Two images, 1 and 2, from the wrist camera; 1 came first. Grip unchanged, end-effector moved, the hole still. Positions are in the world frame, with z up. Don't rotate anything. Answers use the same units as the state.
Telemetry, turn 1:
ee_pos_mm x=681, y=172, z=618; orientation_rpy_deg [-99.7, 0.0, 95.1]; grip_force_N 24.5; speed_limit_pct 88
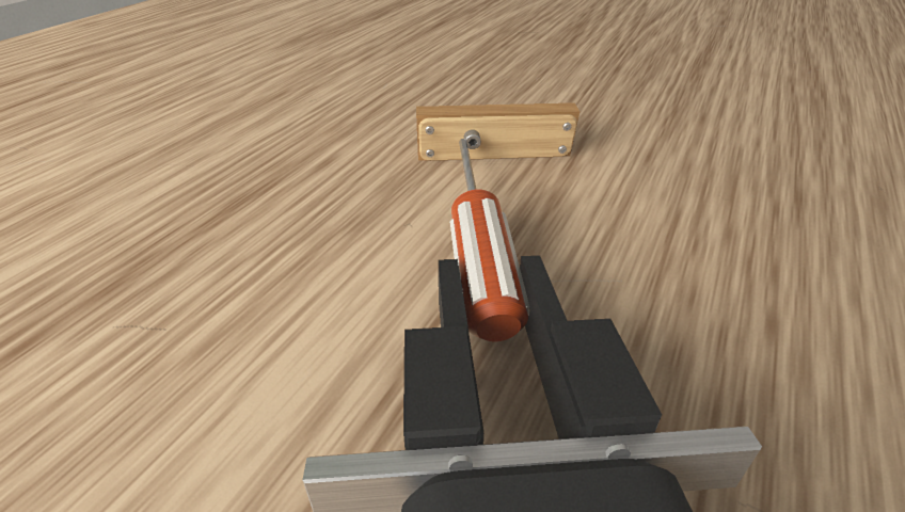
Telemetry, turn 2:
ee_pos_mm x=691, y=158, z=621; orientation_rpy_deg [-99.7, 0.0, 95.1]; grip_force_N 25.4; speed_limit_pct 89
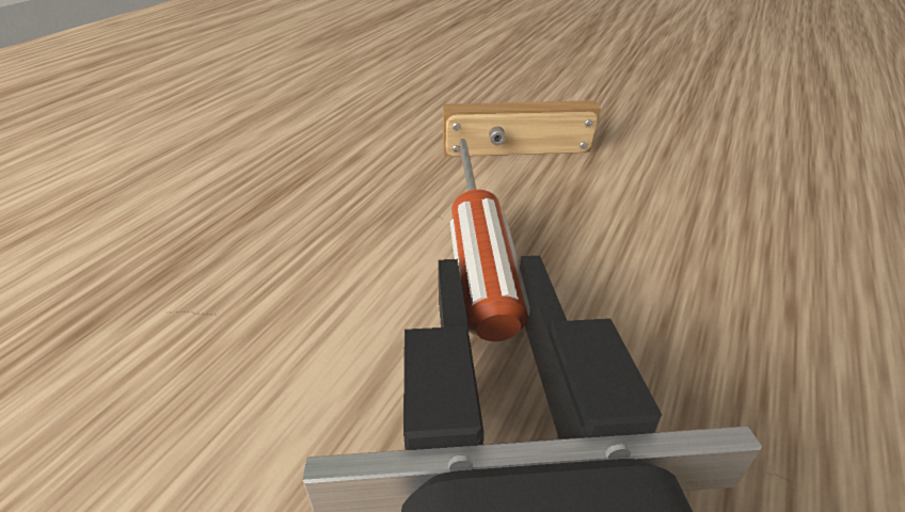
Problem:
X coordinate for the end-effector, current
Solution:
691
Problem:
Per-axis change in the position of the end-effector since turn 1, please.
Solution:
x=10, y=-14, z=3
